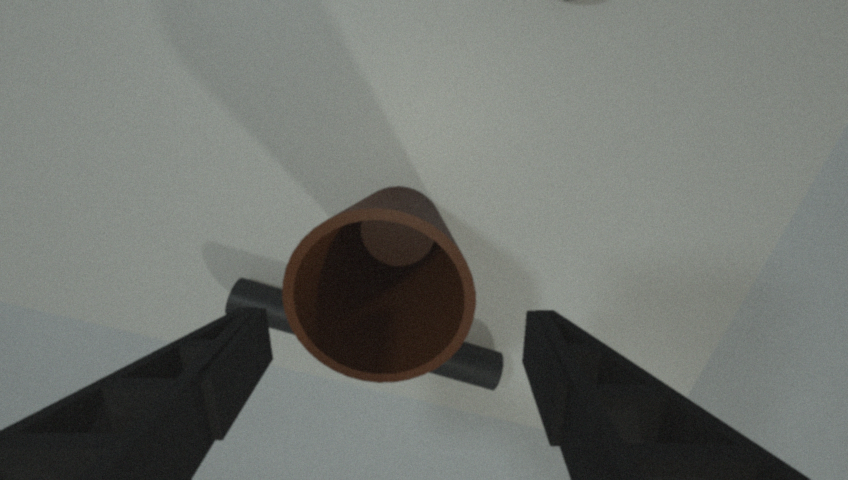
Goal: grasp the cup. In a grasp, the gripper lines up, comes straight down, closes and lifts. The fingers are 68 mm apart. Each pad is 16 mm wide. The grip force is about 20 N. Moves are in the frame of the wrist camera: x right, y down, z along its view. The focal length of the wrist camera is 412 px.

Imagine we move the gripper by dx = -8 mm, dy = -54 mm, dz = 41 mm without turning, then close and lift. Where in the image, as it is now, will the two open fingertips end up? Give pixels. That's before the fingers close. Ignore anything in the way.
(290, 163) and (475, 163)

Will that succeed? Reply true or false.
false

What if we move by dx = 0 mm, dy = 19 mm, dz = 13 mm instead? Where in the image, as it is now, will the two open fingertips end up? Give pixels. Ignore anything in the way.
(285, 385) and (513, 388)

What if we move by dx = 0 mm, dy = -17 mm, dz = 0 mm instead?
(270, 269) and (523, 271)
